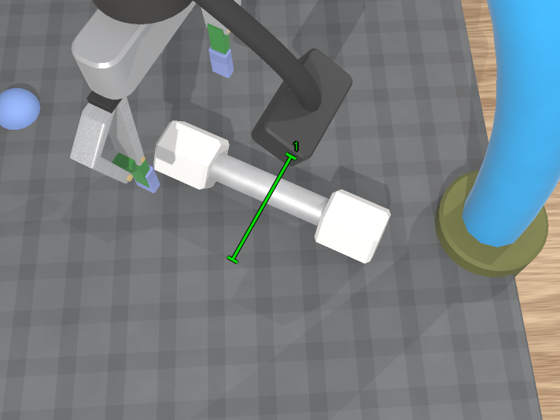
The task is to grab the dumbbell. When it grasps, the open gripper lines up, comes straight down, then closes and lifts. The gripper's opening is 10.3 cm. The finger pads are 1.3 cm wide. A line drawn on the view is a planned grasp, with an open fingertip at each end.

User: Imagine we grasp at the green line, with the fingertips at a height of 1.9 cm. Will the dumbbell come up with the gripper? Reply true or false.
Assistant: true
